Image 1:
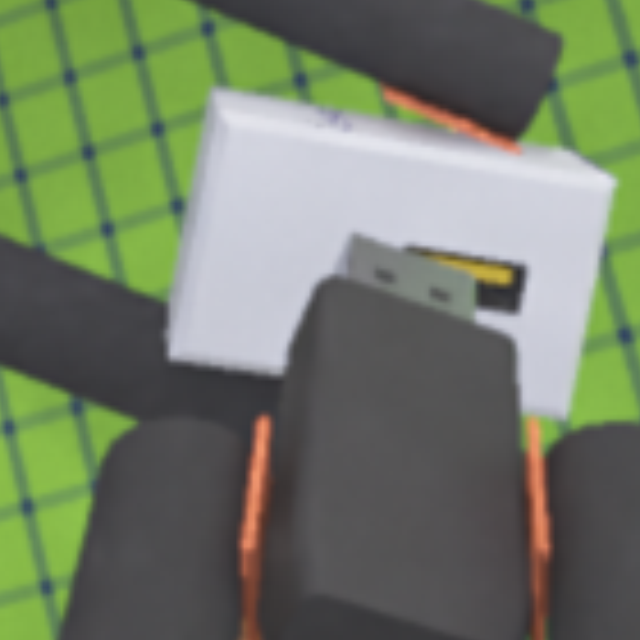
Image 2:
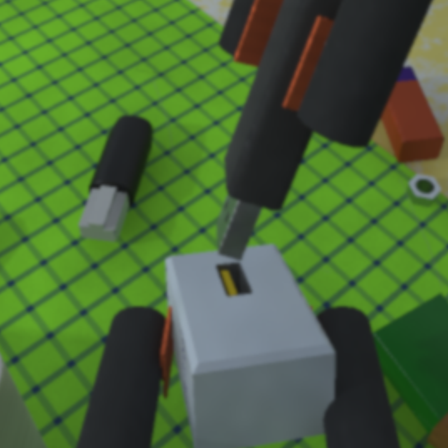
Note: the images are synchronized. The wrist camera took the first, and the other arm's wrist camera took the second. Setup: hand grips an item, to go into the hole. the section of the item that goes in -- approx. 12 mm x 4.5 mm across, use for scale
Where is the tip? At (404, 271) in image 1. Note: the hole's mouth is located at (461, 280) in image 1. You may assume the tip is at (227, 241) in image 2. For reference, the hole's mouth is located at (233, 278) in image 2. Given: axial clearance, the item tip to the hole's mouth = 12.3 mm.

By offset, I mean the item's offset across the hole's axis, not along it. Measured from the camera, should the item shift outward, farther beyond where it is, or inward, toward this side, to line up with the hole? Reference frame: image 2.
Outward

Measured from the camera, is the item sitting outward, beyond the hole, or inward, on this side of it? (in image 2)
Inward

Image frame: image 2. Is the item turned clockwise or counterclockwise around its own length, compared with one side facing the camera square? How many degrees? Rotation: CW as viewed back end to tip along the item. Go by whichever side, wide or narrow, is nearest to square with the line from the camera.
12° counterclockwise

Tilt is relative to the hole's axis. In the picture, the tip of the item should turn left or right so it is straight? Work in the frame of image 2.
right

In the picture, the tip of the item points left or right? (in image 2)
left

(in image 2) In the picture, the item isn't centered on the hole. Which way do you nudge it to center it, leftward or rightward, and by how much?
Rightward, 0.9 mm

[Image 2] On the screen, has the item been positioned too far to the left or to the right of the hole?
It has been positioned too far to the left.

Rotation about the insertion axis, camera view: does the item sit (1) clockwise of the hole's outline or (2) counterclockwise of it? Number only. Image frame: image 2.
1

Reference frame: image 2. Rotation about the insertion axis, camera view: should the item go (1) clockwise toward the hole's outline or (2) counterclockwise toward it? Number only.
2

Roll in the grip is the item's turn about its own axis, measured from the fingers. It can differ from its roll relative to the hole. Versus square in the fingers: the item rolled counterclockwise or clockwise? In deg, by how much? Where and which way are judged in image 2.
22° clockwise
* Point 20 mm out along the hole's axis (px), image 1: (500, 332)
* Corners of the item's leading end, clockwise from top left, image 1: (350, 229), (475, 272), (456, 312), (332, 269)
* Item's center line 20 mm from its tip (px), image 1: (400, 403)
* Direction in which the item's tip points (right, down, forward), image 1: [-0.01, -0.39, 0.92]
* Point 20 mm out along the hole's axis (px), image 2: (231, 184)
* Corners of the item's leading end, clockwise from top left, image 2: (215, 223), (238, 230), (241, 262), (216, 254)
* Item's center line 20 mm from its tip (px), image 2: (266, 144)
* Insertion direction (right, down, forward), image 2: [0.01, 0.95, 0.32]
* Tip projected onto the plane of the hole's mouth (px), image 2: (229, 301)
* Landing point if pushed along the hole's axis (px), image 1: (386, 242)

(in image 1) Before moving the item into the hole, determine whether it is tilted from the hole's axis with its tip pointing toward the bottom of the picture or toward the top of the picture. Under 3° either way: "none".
Up

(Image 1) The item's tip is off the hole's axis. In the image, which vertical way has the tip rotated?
Up
